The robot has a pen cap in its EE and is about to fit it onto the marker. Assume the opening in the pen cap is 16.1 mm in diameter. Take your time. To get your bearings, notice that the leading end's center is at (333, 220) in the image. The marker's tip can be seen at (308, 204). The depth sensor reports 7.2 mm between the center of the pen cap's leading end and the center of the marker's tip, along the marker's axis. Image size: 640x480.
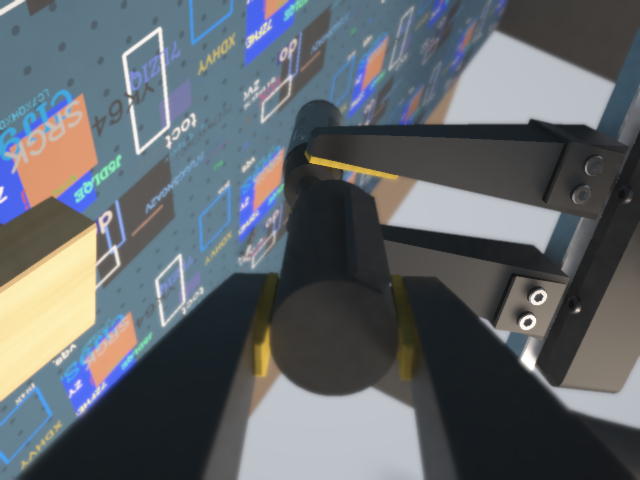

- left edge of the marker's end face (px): (299, 203)
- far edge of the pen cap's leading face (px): (330, 259)
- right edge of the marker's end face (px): (318, 205)
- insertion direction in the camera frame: [0.03, -0.38, 0.93]
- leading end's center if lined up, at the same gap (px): (307, 214)
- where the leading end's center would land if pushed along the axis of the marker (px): (334, 209)

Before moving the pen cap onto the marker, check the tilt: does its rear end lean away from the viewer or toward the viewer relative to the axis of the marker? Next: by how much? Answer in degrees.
toward, 2°

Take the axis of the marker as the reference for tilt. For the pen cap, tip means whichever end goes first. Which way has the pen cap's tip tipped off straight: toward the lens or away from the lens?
Away from the lens, by 2°.

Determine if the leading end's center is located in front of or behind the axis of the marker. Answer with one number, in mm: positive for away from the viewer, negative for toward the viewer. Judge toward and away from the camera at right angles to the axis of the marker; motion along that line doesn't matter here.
1

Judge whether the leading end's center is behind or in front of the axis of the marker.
behind
